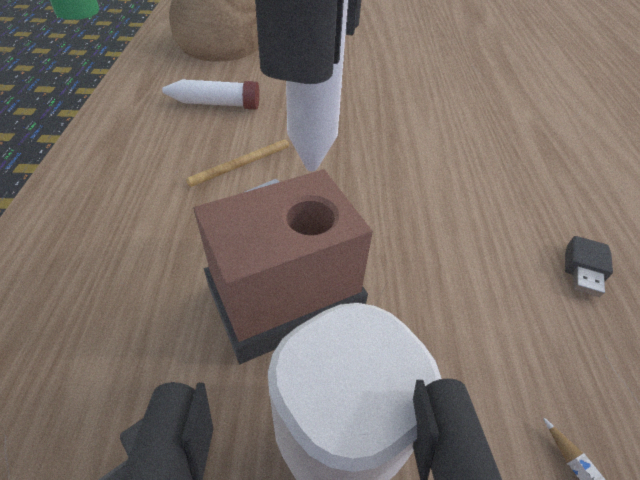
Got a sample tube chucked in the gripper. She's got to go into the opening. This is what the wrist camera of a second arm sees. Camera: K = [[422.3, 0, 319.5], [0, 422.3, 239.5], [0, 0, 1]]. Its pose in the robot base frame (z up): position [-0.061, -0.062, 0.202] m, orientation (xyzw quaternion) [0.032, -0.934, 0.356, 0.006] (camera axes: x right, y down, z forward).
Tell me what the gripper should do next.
It's lined up and straight, so guide it straight in.
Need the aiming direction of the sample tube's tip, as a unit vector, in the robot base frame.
[0.00, 0.00, -1.00]
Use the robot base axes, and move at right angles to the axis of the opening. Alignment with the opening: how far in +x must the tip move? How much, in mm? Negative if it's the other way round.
0.0
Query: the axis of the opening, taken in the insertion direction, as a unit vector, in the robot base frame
[0.00, 0.00, -1.00]
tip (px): (311, 167)
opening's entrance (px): (310, 214)
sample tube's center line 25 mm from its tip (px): (313, 100)
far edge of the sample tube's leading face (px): (311, 163)
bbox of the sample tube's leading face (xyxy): [305, 163, 317, 171]
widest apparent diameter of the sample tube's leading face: 12 px
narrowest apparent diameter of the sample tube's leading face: 7 px
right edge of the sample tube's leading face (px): (317, 167)
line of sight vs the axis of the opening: 45°
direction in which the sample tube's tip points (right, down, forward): [-0.03, 0.66, 0.75]
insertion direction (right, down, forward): [-0.03, 0.66, 0.75]
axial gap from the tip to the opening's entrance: 22.3 mm
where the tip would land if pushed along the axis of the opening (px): (310, 214)
